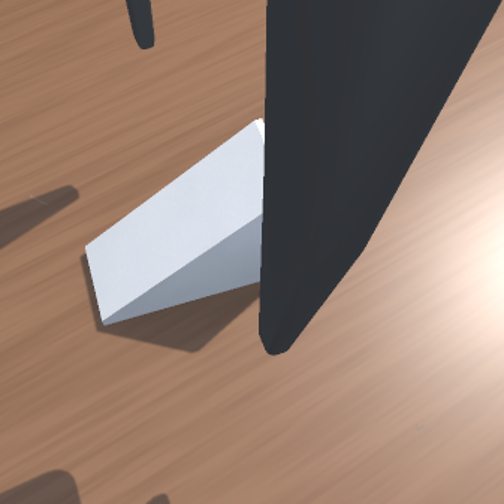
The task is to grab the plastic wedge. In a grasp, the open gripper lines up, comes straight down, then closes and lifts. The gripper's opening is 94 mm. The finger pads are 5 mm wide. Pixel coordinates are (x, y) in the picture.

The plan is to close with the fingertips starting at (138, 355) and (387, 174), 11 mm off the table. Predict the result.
It slips out as the fingers close.
